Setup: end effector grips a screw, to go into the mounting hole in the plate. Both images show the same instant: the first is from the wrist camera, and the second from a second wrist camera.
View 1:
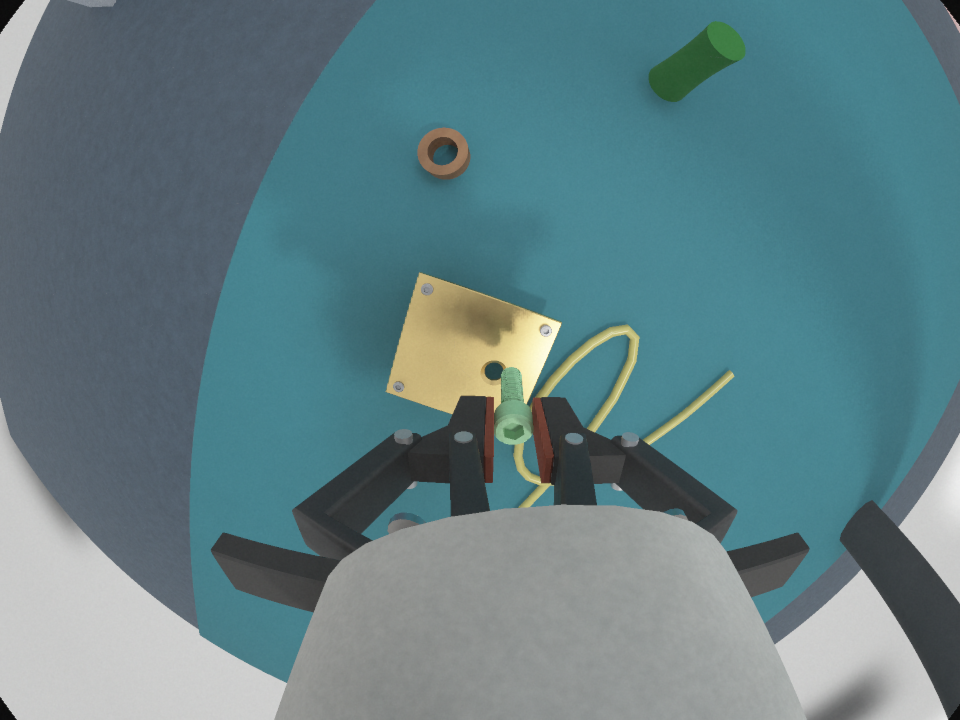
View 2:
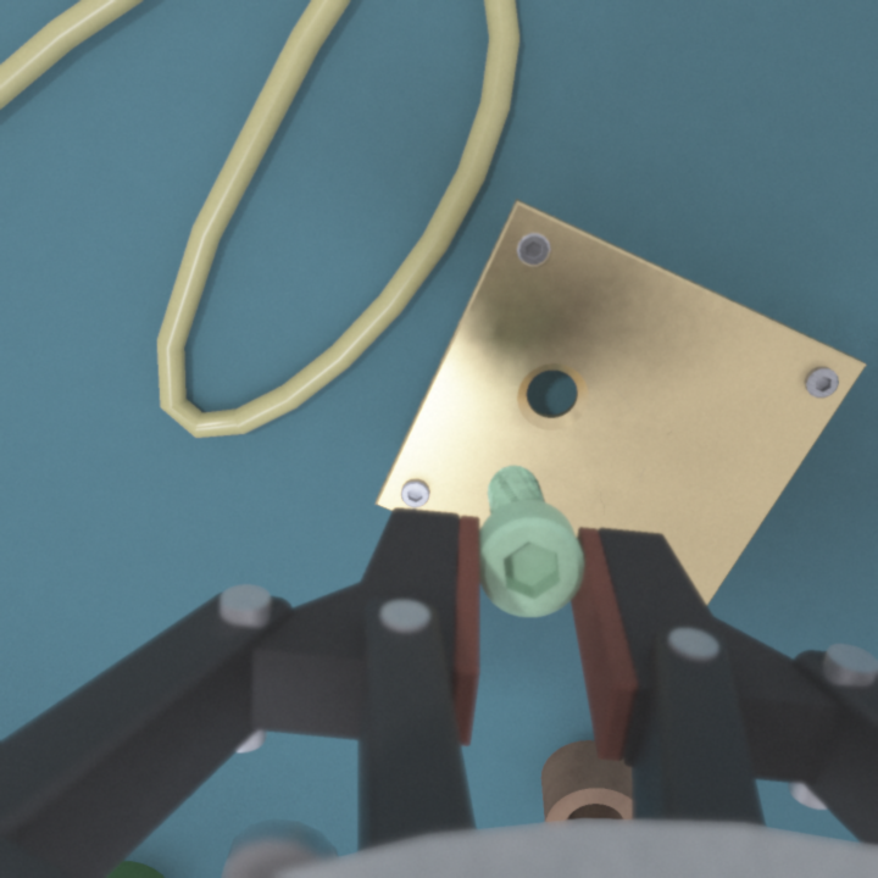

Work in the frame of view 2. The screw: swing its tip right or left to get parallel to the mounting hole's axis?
right
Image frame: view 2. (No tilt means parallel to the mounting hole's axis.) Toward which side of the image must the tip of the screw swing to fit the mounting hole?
Right
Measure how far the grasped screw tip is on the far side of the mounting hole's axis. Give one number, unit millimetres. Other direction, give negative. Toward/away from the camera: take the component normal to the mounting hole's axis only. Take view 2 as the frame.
6
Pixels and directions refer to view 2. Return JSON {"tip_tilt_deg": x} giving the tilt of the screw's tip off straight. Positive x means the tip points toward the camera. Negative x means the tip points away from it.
{"tip_tilt_deg": -9}
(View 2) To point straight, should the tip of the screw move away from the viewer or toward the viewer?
toward
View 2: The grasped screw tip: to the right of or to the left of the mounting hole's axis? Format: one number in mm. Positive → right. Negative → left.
-8
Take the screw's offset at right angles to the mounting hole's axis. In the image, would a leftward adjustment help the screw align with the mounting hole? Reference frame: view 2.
No
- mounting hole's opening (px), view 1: (494, 373)
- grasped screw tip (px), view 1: (511, 375)
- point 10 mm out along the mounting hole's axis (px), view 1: (494, 382)
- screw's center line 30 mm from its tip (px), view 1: (513, 426)
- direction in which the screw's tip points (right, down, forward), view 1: [0.04, -0.50, 0.86]
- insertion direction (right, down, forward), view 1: [0.03, -0.36, 0.93]
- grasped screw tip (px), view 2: (513, 489)
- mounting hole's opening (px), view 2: (552, 397)
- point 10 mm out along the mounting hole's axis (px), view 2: (557, 419)
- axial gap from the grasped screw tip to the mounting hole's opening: 21 mm
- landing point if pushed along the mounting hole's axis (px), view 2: (509, 436)
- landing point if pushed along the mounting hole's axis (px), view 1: (509, 356)
